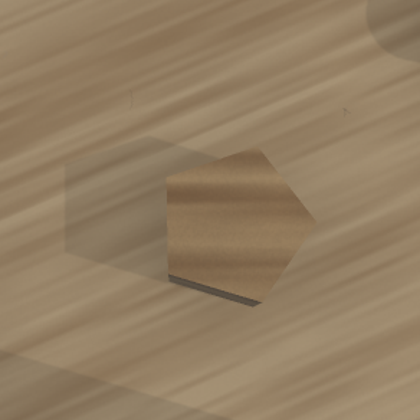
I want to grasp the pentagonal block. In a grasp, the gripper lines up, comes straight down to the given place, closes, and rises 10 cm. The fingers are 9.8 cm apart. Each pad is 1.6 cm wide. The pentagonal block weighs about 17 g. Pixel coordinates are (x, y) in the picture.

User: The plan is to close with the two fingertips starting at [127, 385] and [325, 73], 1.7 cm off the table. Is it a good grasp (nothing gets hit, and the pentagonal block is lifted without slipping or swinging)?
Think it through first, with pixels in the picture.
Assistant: Way in: clear.
The fingers overlap it by 1.0 cm from their tips.
Width at the pads: 3.8 cm
Once gripped, the pads press on it about 5° from head-on.
Weight: about 17 g
Center of mass: [230, 231], 0.2 cm horizontally from the middle of where it's gripped
The pads can hold that.
Answer: Yes.
